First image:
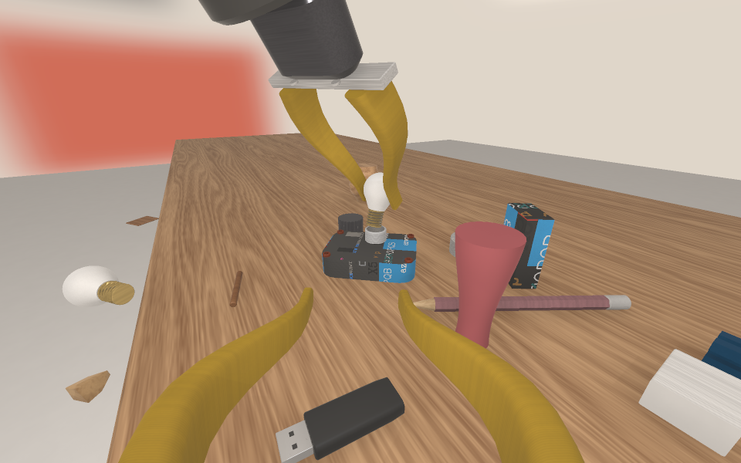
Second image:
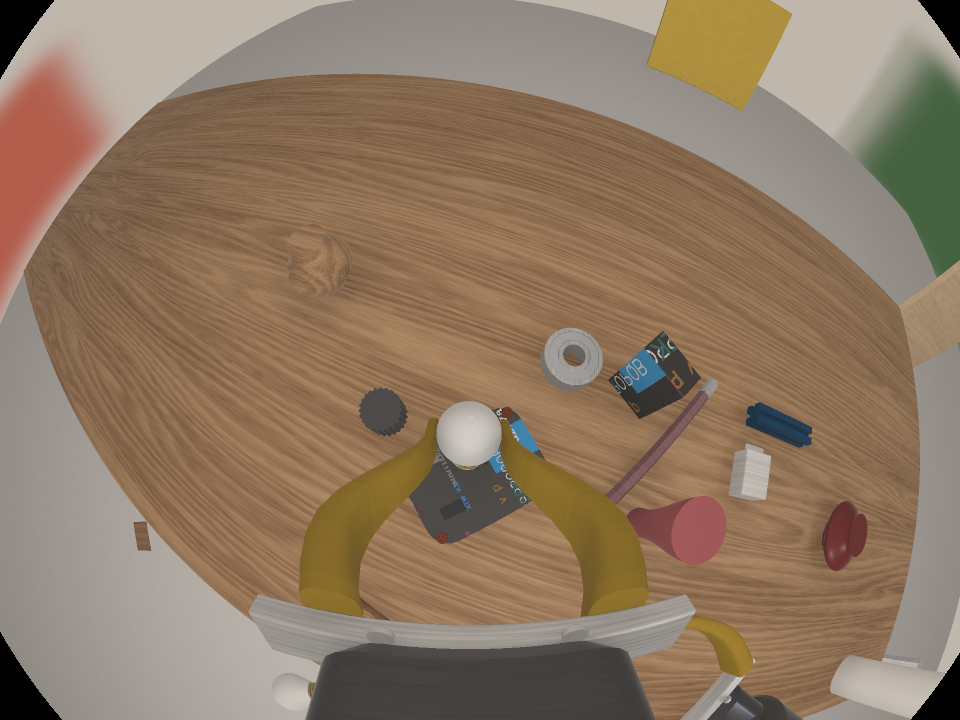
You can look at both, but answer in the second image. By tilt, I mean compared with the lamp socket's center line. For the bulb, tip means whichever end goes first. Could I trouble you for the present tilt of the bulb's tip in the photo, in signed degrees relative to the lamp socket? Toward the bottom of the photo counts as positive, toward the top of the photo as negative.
+14.2°

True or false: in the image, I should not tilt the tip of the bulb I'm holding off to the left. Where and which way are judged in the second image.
True

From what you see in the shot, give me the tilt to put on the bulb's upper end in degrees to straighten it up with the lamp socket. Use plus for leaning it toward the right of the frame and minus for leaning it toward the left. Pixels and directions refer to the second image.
-2.3°

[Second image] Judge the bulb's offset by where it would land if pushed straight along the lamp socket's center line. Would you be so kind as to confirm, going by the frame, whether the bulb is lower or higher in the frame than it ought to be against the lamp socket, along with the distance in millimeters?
Lower, 3.4 mm

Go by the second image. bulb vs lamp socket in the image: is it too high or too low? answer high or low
low
